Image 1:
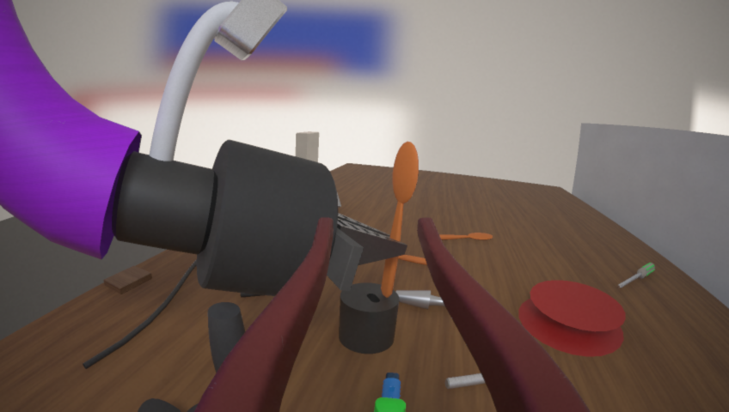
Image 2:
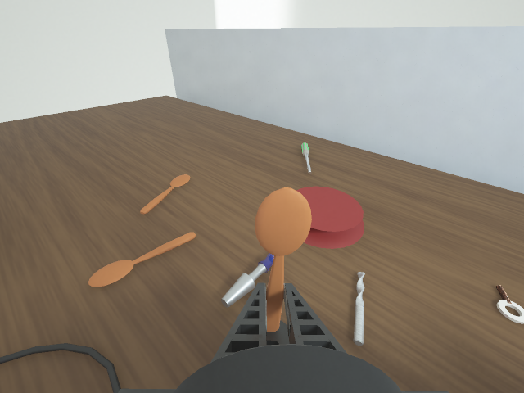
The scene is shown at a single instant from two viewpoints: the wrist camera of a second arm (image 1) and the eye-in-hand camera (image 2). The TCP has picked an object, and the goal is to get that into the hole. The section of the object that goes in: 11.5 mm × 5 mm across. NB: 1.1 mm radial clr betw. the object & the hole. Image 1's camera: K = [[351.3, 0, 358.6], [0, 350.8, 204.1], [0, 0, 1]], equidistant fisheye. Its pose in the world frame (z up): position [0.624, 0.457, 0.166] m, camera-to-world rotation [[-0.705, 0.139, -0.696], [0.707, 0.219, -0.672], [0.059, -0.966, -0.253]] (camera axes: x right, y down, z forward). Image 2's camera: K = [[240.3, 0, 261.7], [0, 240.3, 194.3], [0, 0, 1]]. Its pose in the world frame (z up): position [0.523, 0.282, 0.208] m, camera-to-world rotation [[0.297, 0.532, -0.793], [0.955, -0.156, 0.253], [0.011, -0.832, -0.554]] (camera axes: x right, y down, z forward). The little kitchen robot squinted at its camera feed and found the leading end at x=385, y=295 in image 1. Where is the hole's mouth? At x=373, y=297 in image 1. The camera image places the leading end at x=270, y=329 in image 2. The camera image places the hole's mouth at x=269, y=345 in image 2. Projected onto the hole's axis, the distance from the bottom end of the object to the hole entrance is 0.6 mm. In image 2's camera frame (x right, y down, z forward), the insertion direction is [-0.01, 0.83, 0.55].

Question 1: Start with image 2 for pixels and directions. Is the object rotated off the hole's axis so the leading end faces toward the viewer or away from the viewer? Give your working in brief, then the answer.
If it were straight, the object would be seen about 27° from end-on
It's seen about 30° from end-on
Its tail end leans 30 - 27 = 3° away from the viewer, so its leading end points toward the viewer
Final answer: Toward

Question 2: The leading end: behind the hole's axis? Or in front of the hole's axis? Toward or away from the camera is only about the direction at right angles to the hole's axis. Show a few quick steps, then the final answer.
Image 2: leading end at x=270, y=329, hole at x=269, y=345
Image 1: leading end at x=385, y=295, hole at x=373, y=297
Let g be the gap along the axis, d the offset away from image 2's camera, and s the offset to the right in image 2
s ≈ 0.1 mm
In image 2 it looks 9.4 mm out along the axis: 0.41 g + 0.91 d = 9.4
In image 1 it looks 2.8 mm out along the axis: 0.87 g + 0.23 d - 0.44 s = 2.8
Solving: g = 0.6 mm, d = 10.1 mm
Final answer: Behind

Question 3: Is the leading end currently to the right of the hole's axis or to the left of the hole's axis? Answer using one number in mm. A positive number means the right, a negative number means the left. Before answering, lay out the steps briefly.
Leading end at x=270, y=329, hole at x=269, y=345
Gap along the axis ≈ 0.6 mm
Pushed straight in, it lands at x=270, y=330
Its miss has a component of 0.1 px to the right
Scale that way ≈ 1.48 px/mm
Offset = 0.1 / 1.48 = 0.1 mm
Final answer: +0.1

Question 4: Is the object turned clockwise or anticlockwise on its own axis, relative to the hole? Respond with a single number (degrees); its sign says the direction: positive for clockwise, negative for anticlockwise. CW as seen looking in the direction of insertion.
-4

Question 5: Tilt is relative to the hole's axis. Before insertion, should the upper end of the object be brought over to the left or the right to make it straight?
left

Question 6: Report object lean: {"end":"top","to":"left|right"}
{"end":"top","to":"right"}

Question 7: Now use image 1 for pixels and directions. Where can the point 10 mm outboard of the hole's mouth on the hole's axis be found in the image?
x=374, y=286

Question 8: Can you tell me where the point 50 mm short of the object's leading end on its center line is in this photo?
x=395, y=232

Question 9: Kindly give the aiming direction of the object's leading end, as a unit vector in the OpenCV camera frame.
[-0.11, 0.96, 0.27]

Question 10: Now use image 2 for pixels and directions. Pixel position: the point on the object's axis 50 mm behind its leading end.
x=276, y=281

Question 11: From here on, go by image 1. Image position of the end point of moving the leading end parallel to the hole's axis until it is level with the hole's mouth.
x=385, y=295

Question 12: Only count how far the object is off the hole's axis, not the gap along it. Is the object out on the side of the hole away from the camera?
Yes

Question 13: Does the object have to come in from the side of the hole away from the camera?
Yes
